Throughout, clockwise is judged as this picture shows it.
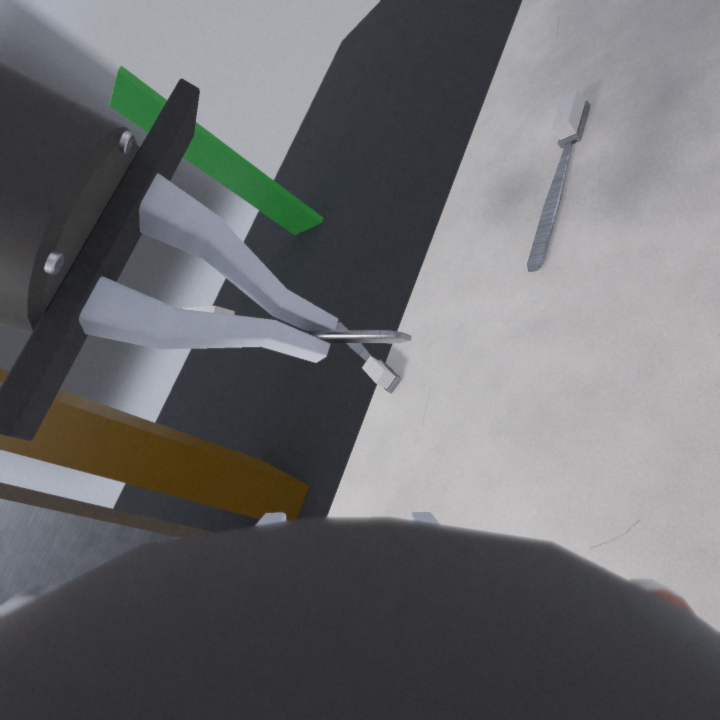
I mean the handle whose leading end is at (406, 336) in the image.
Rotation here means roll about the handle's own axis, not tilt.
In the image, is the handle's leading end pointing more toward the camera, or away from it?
Toward
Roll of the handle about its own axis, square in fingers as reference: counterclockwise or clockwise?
Counterclockwise
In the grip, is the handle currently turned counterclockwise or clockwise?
Counterclockwise
